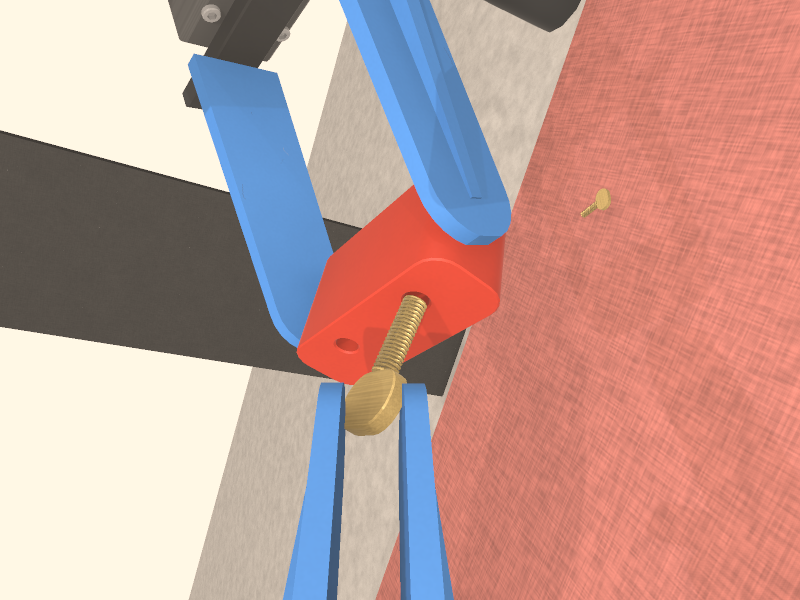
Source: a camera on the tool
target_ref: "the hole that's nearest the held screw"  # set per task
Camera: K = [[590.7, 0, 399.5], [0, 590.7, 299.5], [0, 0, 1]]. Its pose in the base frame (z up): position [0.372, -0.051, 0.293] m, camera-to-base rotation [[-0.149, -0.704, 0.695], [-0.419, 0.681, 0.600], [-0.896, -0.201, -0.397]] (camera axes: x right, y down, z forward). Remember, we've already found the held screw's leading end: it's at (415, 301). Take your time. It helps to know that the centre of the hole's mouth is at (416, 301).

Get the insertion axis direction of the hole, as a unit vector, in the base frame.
[0.94, -0.22, -0.24]

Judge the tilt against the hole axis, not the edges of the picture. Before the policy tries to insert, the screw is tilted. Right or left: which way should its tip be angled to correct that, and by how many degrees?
Left, 11 degrees

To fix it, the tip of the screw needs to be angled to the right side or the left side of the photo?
It needs to be angled to the left side.

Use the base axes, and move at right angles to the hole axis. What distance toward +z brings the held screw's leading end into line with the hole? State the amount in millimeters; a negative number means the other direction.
-0.5

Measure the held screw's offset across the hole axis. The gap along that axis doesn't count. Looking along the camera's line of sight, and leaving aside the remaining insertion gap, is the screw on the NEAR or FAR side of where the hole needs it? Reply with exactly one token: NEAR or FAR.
NEAR

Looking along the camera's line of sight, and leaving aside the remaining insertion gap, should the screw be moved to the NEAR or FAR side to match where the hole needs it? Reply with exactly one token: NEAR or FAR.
FAR

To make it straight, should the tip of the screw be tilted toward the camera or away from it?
The tip should be tilted 11° away from the camera.

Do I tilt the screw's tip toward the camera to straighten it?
No.

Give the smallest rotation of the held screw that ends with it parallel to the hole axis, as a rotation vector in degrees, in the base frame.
[2, -7, 13]
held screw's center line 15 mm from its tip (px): (386, 368)
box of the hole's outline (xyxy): [402, 292, 429, 310]
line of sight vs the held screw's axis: 63°
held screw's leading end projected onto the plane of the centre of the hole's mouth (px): (416, 297)
